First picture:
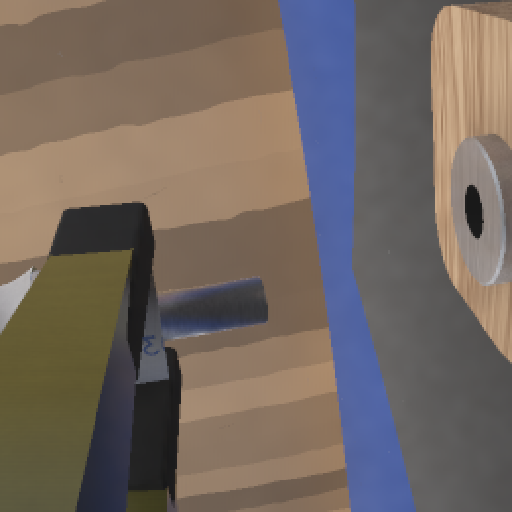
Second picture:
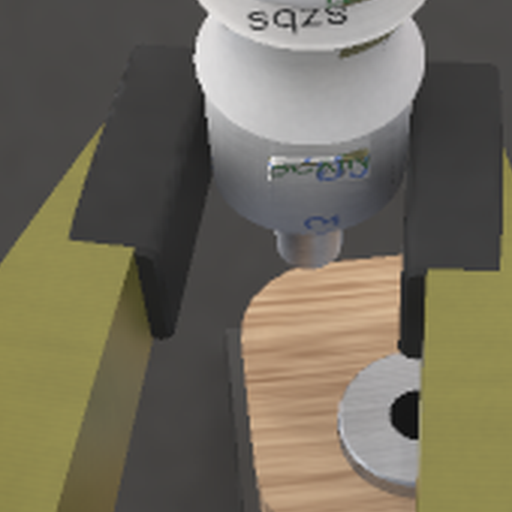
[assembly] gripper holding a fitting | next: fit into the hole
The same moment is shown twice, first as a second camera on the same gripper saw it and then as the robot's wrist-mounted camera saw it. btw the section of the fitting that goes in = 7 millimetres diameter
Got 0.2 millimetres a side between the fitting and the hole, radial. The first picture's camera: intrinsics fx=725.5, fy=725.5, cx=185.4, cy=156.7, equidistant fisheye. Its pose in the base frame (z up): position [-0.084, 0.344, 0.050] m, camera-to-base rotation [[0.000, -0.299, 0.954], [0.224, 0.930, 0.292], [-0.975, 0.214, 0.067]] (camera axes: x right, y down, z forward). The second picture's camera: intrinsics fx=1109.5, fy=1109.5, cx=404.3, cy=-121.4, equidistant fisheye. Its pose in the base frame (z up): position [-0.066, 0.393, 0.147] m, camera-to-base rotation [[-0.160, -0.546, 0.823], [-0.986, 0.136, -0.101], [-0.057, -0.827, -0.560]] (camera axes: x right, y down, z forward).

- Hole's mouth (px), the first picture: x=473, y=211
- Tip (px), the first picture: x=262, y=299
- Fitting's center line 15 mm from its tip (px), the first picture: x=161, y=316
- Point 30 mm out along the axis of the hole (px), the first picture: x=256, y=241
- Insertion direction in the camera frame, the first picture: [0.99, -0.12, -0.04]
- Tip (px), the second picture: x=309, y=243
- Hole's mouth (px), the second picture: x=419, y=415
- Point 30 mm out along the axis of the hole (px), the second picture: x=433, y=278
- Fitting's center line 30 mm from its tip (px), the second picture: x=309, y=67
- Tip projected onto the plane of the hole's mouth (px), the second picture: x=313, y=381
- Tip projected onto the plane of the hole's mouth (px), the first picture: x=456, y=272
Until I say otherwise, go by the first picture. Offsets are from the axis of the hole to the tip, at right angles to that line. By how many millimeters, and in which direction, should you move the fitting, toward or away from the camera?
11.6 mm toward the camera
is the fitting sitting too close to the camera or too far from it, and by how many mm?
too far from the camera, 11.6 mm
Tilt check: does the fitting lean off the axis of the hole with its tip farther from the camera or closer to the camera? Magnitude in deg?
Farther, 6.6°
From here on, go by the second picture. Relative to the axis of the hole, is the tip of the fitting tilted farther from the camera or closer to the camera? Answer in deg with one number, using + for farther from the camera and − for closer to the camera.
7.0
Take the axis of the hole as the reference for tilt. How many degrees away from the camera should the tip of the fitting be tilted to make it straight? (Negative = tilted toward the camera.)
-7.0°
